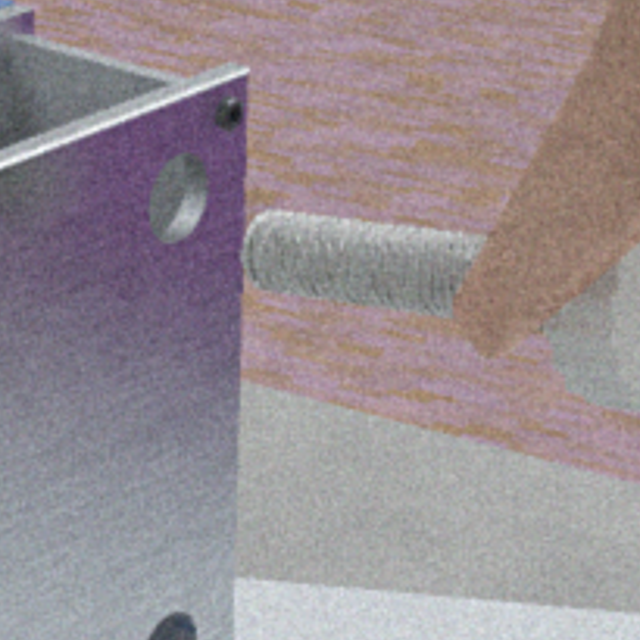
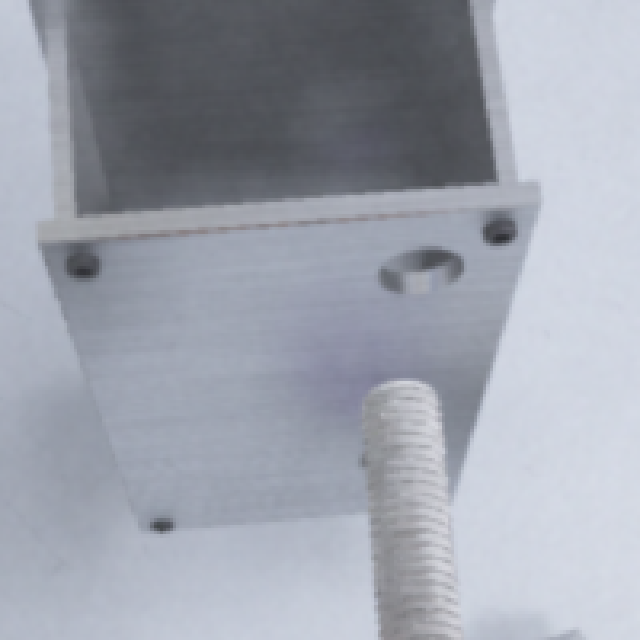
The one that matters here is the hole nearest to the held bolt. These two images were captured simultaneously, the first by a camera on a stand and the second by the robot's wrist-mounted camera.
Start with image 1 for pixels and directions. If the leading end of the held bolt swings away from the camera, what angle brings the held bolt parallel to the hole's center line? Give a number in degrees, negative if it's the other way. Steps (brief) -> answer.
If it were straight, the held bolt would be seen about 56° from end-on
It's seen about 49° from end-on
Its tail end leans 56 - 49 = 7° nearer to the camera, so its leading end points further from the camera
=> -7
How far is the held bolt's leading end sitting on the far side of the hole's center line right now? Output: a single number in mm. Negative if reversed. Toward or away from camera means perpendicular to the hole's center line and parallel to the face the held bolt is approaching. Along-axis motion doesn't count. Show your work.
Image 1: leading end at (267, 250), hole at (178, 198)
Image 2: leading end at (399, 401), hole at (420, 272)
Let g be the gap along the axis, d the offset away from image 1's camera, and s the offset downward in image 1
s ≈ 3.4 mm
In image 1 it looks 14.3 mm out along the axis: 0.81 g + 0.58 d = 14.3
In image 2 it looks -5.7 mm across the axis (right is positive): 0.83 d - 0.56 s = -5.7
Solving: g = 20.9 mm, d = -4.6 mm
=> -4.6
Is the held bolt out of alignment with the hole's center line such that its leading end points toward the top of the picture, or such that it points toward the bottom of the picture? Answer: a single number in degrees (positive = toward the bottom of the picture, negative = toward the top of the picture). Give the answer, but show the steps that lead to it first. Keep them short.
Leading end at (267, 250)
50 mm back along its center line: (549, 288)
If it were straight, that would be at (561, 339)
The difference has a component of 45.4 px toward the top of the picture
At about 7.44 px/mm, that's 45.4 / 7.44 = 6.1 mm
Its tail end leans asin(6.1 / 50) = 7° that way, so its leading end points toward the bottom of the picture
=> 7
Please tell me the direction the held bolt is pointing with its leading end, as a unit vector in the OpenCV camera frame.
[-0.69, -0.09, 0.72]
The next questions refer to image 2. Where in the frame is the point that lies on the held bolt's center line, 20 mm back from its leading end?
(410, 518)
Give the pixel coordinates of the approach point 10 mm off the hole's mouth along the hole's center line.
(428, 330)
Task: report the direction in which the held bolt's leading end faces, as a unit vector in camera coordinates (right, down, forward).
[-0.05, -0.90, 0.43]
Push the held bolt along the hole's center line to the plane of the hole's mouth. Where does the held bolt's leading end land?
(384, 278)
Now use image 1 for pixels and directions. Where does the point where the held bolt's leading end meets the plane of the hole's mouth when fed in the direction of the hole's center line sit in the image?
(154, 215)
